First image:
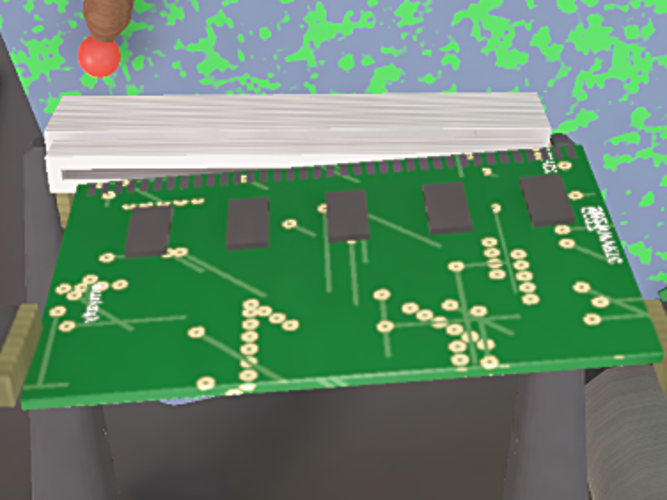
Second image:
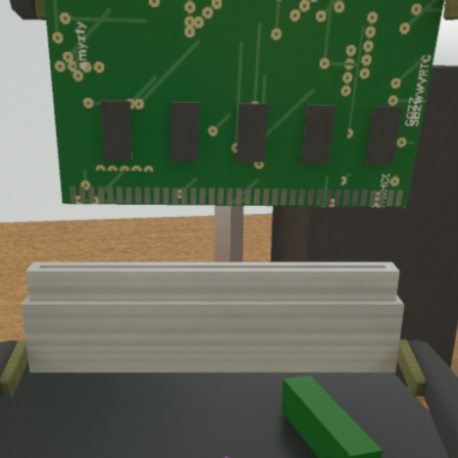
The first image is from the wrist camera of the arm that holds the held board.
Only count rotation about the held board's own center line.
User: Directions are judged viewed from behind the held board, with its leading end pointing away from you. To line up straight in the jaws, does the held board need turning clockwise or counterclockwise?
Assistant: Clockwise
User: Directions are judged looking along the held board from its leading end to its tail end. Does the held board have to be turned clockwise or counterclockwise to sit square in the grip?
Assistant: Counterclockwise
